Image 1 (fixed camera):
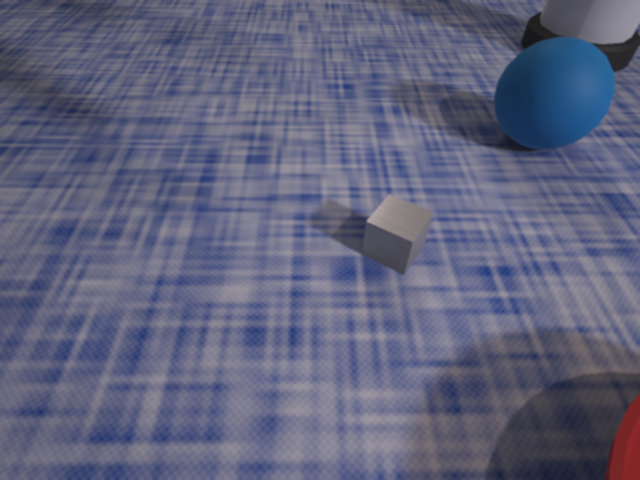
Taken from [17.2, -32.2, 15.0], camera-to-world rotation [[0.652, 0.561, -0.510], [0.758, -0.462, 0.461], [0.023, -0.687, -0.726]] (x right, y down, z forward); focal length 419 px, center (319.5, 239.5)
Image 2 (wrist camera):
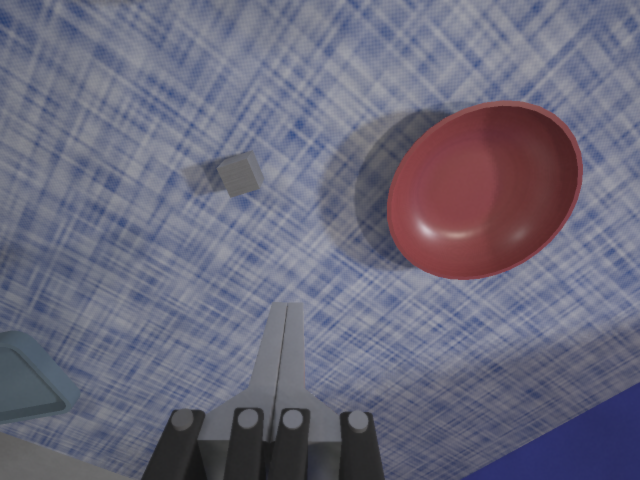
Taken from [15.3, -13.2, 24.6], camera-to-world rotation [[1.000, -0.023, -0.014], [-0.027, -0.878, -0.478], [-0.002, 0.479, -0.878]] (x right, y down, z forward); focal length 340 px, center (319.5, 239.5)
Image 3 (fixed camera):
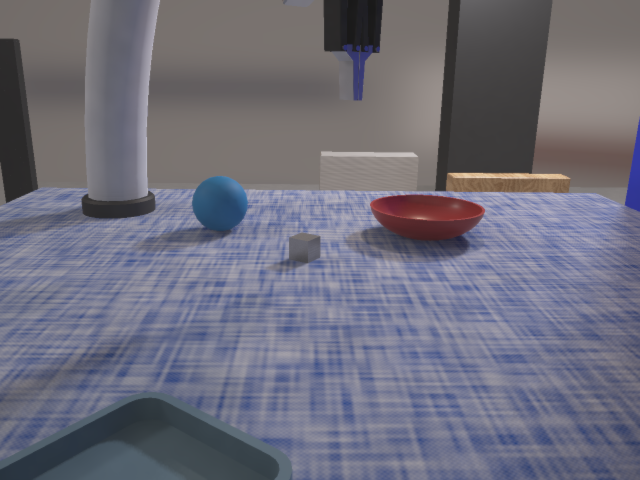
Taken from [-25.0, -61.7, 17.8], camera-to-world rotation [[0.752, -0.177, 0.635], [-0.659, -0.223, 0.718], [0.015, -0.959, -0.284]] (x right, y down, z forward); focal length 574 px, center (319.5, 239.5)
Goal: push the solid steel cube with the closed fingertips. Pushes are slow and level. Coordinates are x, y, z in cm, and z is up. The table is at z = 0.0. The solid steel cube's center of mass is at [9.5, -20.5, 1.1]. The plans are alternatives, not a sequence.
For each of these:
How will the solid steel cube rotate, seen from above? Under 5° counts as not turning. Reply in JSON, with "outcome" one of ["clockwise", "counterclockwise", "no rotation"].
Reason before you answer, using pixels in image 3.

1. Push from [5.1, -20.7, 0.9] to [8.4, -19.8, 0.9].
Center of mass: [304, 247]
Path: [270, 259] to [291, 249]
Looking along the push, its line passes 1.0 cm left of the center of mass.
Pushing on the left turns it clockwise.
Answer: {"outcome": "clockwise"}

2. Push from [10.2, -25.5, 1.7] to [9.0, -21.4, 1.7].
Center of mass: [304, 247]
Path: [346, 252] to [306, 244]
Looking along the push, its line passes 0.7 cm left of the center of mass.
Pushing on the left turns it clockwise.
Answer: {"outcome": "clockwise"}
